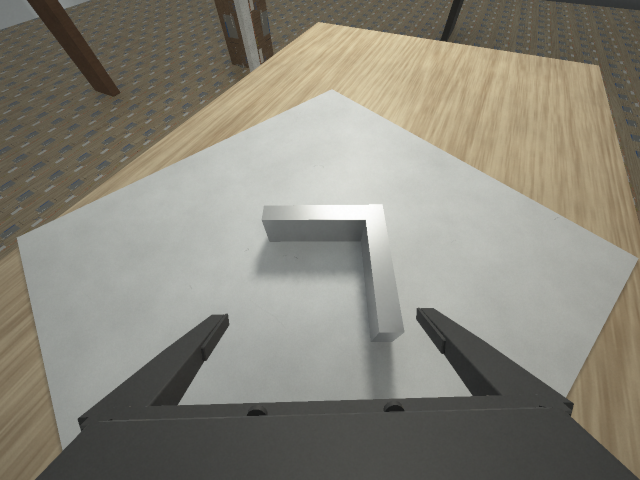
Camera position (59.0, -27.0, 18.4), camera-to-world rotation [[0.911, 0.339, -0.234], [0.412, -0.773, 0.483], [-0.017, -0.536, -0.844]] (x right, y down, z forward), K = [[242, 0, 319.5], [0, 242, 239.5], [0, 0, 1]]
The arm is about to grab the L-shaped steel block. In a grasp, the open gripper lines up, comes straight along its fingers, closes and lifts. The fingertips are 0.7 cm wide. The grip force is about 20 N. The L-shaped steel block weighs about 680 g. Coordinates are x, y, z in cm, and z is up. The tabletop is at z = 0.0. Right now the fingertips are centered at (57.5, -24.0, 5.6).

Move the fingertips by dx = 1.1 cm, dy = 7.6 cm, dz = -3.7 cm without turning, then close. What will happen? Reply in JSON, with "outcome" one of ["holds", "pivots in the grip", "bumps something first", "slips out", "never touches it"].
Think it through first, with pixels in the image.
Open fingertips: (313, 247) and (436, 243)
Their height above the table: 1.9 cm
Way in: clear.
The fingers overlap it by 2.2 cm from their tips.
Width at the pads: 1.4 cm
Once gripped, the pads press on it head-on.
Weight: about 680 g
Center of mass: (346, 247)
The pads can hold that.
Answer: {"outcome": "holds"}

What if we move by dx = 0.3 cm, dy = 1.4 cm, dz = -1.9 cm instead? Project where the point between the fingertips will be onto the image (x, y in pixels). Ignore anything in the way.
(336, 305)

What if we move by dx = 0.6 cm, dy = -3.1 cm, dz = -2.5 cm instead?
(310, 386)

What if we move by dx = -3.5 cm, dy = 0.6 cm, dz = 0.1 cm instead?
(269, 280)

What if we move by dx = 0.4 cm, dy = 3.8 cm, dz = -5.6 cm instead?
(348, 292)

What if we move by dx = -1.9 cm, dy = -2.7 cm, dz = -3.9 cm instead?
(277, 360)

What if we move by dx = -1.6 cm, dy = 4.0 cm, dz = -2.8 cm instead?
(325, 265)

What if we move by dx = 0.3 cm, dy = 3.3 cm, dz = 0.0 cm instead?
(350, 265)

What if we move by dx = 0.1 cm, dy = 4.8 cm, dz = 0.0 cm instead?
(354, 245)
